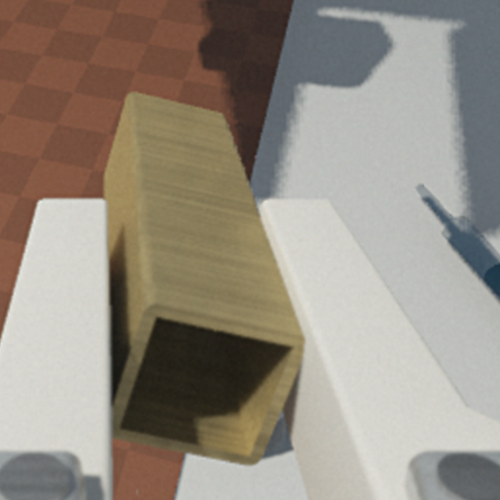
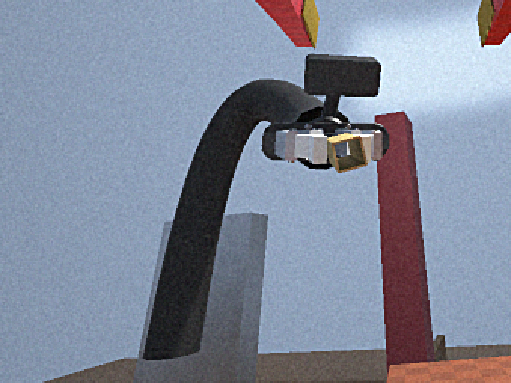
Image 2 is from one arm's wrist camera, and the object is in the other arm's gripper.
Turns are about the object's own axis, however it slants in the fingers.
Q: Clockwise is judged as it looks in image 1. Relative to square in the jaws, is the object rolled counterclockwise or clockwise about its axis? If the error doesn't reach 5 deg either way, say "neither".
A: Clockwise
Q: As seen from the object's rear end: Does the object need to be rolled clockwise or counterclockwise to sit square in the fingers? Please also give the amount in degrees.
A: Counterclockwise, 14 deg
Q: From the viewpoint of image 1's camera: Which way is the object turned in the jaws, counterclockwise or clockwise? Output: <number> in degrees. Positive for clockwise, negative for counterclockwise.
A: 14
